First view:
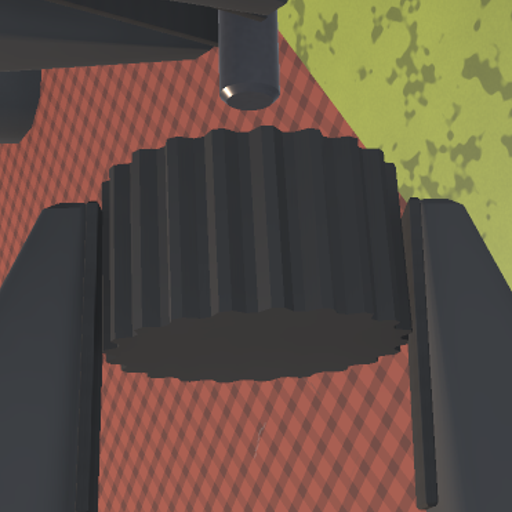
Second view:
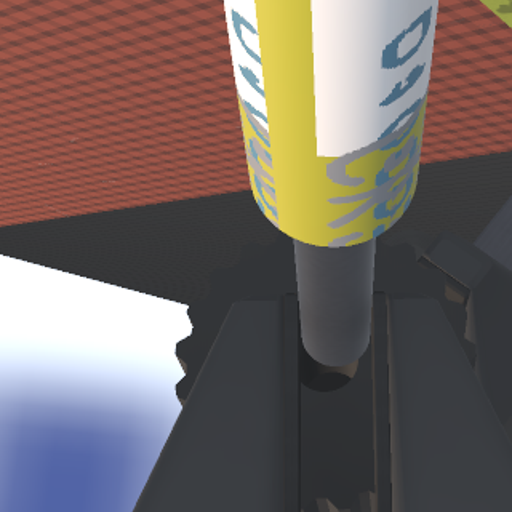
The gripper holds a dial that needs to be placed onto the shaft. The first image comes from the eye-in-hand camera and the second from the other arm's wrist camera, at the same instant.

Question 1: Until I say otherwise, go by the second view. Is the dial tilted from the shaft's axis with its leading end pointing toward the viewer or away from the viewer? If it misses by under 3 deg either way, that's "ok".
ok
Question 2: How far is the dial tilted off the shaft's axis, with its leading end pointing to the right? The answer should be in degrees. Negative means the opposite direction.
-2
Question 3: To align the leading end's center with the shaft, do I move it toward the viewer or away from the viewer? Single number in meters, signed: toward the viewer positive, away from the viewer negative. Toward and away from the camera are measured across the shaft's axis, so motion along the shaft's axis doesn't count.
0.0007
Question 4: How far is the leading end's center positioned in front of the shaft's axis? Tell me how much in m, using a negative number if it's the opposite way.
-0.0007
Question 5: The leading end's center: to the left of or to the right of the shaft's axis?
left
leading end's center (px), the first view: [250, 186]
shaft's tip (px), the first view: [249, 101]
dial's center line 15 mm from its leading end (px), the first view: [257, 326]
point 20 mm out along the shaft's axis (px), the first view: [254, 284]
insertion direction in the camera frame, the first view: [-0.04, -0.94, 0.33]
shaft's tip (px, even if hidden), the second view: [335, 336]
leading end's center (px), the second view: [325, 359]
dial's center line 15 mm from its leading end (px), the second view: [332, 401]
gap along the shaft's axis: 0.0091 m
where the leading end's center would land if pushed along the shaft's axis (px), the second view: [323, 329]
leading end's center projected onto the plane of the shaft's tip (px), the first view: [248, 106]
